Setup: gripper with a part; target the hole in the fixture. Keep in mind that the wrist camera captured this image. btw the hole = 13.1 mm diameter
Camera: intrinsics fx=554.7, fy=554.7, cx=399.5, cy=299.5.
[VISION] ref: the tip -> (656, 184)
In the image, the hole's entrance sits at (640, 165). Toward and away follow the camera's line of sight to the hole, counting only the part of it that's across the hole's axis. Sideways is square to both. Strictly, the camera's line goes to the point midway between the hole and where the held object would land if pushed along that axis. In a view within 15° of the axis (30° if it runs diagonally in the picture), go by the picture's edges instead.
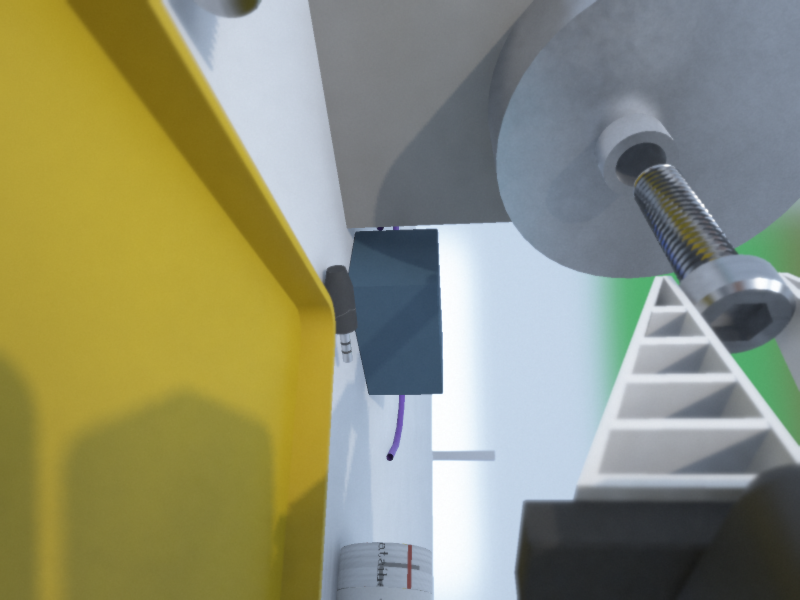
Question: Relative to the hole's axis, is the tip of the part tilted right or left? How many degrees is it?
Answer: 0 degrees

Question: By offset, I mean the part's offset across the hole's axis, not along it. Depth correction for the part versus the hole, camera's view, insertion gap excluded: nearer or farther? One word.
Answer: farther

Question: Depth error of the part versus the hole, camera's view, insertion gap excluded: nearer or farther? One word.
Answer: nearer
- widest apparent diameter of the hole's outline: 54 px
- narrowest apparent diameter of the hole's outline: 40 px
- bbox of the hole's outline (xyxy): [615, 142, 666, 186]
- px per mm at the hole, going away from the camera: 3.1
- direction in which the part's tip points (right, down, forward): [0.04, -0.65, 0.76]
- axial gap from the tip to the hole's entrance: 14.9 mm
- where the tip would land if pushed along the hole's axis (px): (640, 157)
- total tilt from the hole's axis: 1 degree
